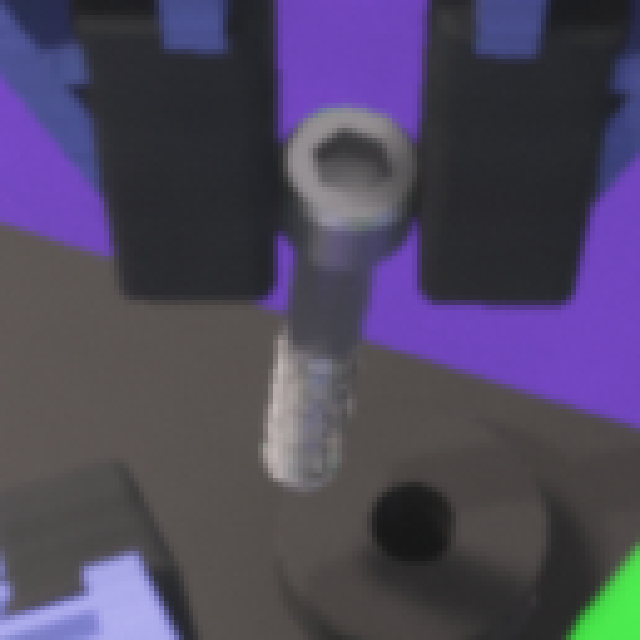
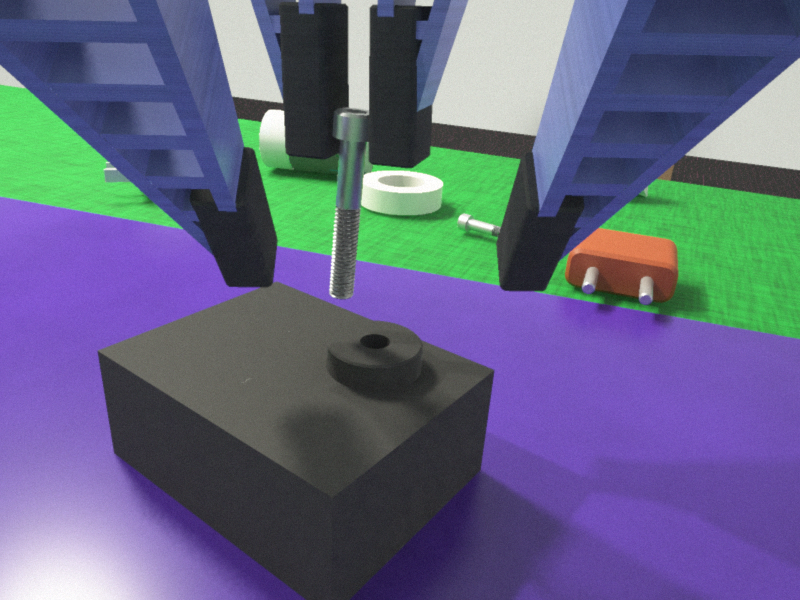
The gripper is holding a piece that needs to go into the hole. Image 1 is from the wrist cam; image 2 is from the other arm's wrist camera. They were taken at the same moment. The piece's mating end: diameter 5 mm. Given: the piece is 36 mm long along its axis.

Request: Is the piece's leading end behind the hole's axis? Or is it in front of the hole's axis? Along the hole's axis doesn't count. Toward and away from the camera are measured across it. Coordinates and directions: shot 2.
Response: Behind

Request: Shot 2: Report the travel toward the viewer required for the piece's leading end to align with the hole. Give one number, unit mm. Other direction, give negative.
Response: 3.7

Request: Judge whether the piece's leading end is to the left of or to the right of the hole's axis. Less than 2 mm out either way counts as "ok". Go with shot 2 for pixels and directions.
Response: Left

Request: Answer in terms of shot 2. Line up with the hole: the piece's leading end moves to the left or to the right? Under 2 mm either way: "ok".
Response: Right

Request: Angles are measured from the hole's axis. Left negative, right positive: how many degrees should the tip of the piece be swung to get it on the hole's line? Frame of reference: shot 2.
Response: 3.1°

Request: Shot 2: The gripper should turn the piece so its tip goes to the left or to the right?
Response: So the tip goes to the right.
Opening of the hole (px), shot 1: (413,522)
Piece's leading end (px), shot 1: (301,458)
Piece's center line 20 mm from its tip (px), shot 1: (326,313)
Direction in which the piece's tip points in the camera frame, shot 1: [-0.10, 0.48, 0.87]
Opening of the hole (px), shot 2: (375,341)
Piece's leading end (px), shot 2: (341,294)
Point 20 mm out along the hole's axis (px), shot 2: (379,249)
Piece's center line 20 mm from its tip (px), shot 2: (348,199)
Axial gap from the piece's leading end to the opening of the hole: 8.5 mm
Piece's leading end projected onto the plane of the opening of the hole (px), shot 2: (340,331)
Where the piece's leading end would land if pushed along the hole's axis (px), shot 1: (299,509)

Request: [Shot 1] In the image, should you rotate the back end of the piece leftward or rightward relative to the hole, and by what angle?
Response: Leftward, 3.0°

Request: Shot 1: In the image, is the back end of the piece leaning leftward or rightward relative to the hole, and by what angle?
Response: Rightward, 3.0°

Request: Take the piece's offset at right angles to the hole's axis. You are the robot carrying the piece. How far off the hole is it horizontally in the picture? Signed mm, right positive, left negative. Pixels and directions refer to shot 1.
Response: -8.0 mm

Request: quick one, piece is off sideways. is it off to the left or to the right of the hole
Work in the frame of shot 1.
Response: to the left
